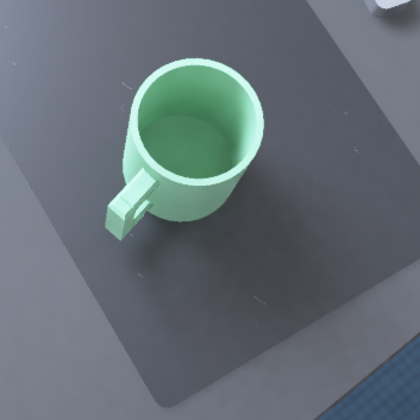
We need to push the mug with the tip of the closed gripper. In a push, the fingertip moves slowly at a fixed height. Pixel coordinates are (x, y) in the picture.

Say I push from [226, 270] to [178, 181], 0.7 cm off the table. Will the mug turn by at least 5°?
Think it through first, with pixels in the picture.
In the picture, it goes mostly up.
The center of mass is at [179, 155]. Projected to the push's height, it's at [174, 170].
The push's line passes through the center of mass.
Pushing up, through the center of mass, slides it with almost no turn.
Answer: No.
